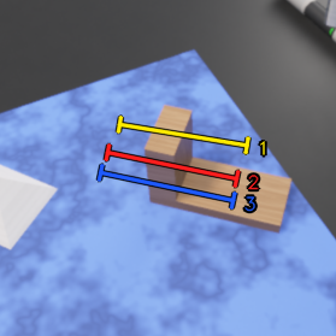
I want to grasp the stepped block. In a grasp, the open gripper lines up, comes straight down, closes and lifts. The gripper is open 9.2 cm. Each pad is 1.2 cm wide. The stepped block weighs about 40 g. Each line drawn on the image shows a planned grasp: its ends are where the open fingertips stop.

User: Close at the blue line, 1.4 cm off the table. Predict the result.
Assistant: It's held firmly, and lifts cleanly.
